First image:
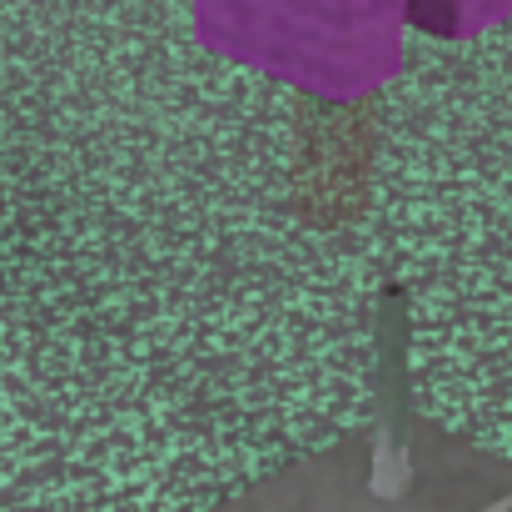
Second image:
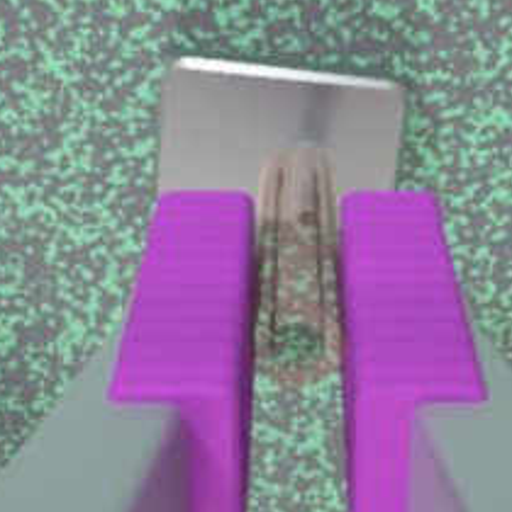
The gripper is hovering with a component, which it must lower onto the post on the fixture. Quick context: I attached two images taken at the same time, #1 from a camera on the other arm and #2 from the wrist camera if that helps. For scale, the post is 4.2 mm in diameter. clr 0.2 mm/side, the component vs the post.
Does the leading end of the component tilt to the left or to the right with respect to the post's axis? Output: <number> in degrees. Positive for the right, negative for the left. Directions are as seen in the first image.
-3
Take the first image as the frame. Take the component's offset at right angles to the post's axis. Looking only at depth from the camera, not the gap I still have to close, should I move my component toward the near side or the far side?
Toward the near side.
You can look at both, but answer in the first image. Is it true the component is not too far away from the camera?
No
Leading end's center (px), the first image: (329, 210)
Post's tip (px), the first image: (393, 290)
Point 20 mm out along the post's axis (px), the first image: (395, 109)
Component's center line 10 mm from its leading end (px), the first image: (333, 122)
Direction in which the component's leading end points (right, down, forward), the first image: [-0.02, 0.83, 0.56]
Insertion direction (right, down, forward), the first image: [0.03, 0.85, 0.53]
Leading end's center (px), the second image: (297, 179)
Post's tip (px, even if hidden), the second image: (307, 218)
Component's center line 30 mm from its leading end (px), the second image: (297, 308)
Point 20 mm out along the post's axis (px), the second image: (308, 287)
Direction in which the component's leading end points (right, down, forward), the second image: [0.00, -0.36, 0.93]
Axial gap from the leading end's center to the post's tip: 7.1 mm
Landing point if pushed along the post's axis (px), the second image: (297, 159)
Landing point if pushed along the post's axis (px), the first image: (329, 271)
